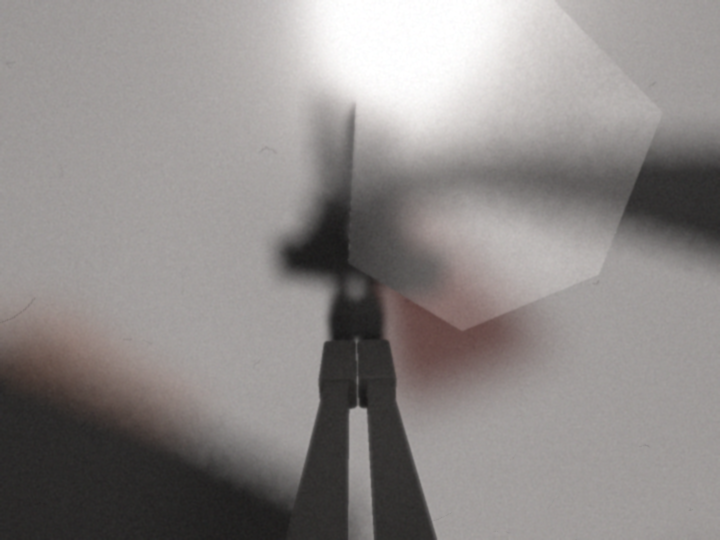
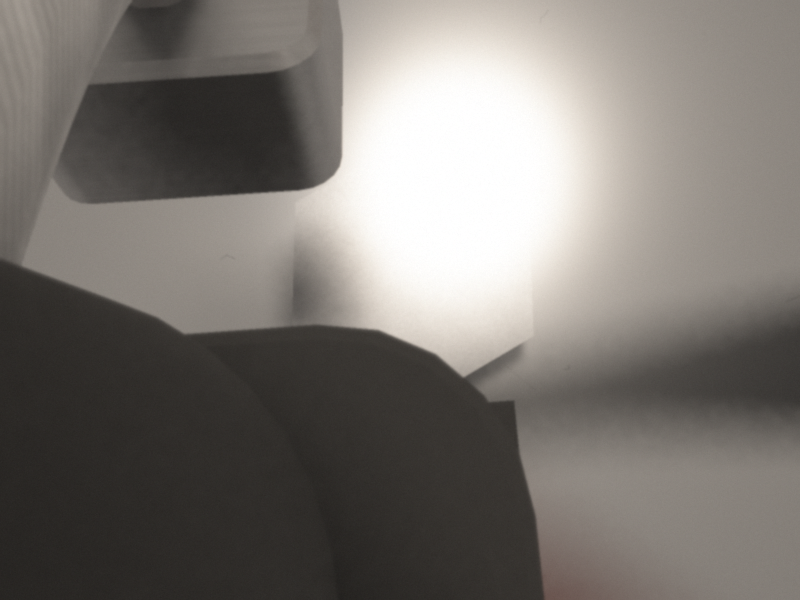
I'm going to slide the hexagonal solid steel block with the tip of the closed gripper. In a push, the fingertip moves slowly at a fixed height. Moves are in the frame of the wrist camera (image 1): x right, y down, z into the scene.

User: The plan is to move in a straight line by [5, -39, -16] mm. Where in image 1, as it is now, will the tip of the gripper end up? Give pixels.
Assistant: [377, 221]

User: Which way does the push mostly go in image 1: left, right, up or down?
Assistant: up

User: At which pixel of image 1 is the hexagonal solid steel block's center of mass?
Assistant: [481, 190]

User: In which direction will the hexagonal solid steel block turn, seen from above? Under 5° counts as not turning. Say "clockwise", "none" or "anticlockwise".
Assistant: clockwise
